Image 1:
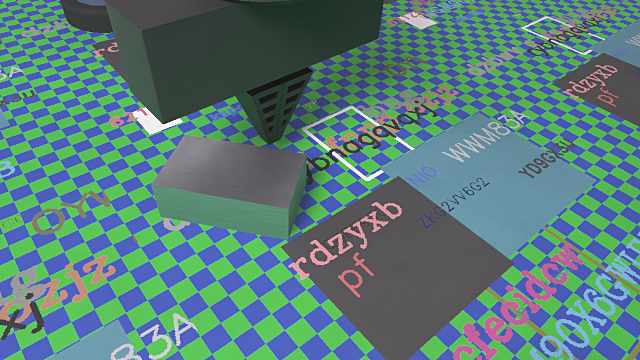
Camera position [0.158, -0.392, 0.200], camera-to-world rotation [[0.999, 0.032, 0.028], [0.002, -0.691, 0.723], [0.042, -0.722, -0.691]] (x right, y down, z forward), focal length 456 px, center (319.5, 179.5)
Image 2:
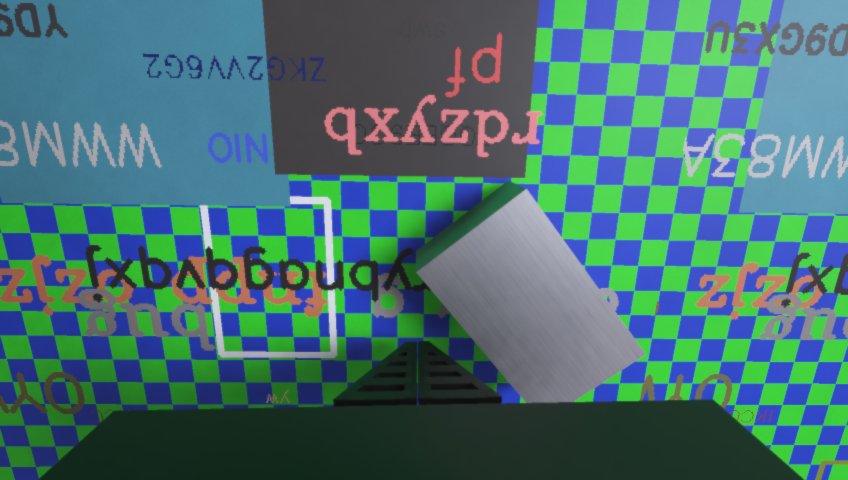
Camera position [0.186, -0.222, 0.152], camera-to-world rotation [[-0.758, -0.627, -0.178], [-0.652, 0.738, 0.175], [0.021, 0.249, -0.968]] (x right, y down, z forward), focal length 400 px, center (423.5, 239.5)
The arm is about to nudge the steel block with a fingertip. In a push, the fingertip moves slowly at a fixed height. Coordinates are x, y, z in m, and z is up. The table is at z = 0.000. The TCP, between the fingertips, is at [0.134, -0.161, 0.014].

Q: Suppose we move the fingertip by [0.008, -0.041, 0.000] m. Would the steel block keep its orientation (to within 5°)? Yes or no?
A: No

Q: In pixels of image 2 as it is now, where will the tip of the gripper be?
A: [474, 262]

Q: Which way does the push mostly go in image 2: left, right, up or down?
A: up

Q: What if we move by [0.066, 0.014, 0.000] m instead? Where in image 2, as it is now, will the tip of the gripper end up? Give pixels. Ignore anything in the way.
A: [253, 274]

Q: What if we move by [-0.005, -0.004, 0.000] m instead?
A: [435, 353]

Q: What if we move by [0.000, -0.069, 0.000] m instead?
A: [544, 217]

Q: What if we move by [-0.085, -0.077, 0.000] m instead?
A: [712, 342]
